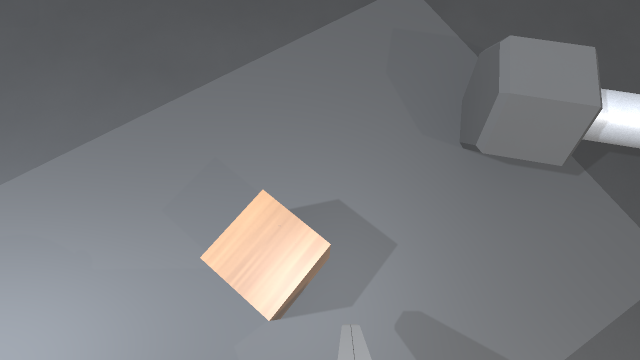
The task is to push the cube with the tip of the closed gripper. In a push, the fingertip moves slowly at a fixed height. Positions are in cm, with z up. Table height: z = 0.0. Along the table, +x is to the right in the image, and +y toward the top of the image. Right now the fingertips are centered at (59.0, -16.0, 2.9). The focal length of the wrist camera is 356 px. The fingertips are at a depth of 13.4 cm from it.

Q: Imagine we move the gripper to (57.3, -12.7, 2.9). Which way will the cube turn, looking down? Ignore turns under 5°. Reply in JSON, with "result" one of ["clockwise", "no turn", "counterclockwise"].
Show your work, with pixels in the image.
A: The push goes from (350, 331) to (307, 243).
In the image, it goes mostly up.
The center of mass is at (272, 257). Projected to the push's height, it's at (268, 253).
The push's line passes right of the center of mass.
Pushing up, right of the center of mass, turns it counterclockwise.
Answer: {"result": "counterclockwise"}

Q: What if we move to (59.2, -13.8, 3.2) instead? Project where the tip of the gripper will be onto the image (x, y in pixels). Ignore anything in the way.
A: (354, 268)
